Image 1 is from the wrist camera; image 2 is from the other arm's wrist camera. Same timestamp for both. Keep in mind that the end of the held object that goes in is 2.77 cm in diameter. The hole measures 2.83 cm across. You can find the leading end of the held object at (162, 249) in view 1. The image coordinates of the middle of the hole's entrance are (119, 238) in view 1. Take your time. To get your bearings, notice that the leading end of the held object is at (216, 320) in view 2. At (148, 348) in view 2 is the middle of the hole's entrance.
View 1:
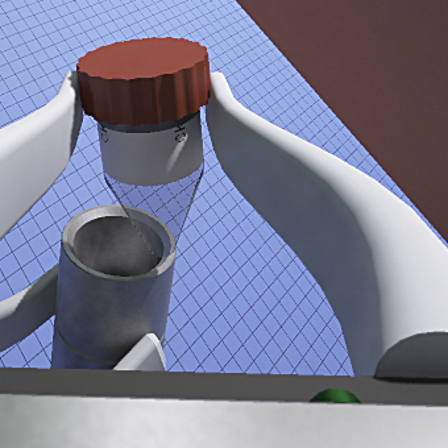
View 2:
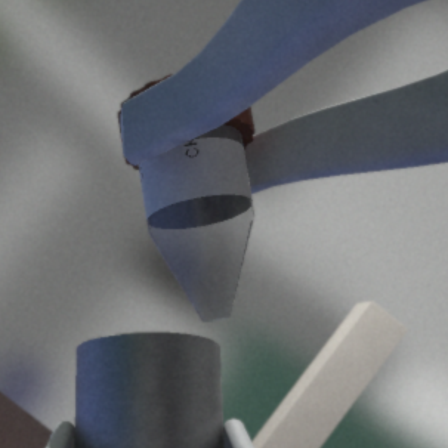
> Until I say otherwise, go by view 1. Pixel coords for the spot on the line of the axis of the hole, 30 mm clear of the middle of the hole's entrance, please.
(128, 150)

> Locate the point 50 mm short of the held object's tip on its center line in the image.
(144, 82)

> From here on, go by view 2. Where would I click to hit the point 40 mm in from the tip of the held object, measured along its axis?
(192, 169)

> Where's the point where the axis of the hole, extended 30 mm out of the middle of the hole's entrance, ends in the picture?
(146, 237)

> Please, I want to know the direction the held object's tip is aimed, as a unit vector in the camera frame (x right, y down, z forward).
[0.15, 0.99, -0.08]

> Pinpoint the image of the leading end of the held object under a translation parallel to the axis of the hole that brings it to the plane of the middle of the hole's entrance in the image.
(217, 348)

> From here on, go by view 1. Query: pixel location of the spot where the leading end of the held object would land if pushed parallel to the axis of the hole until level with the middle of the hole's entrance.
(159, 271)

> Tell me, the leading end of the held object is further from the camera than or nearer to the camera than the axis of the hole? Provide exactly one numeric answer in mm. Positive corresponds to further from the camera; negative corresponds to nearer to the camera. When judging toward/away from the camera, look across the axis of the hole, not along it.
-11.8

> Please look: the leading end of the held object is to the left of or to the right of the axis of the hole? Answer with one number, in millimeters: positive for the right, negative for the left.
13.1

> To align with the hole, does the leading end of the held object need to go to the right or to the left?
Left

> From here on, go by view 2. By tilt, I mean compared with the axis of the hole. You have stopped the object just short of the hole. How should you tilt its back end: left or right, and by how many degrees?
Right, 7°

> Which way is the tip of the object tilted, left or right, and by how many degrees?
Right, 7 degrees
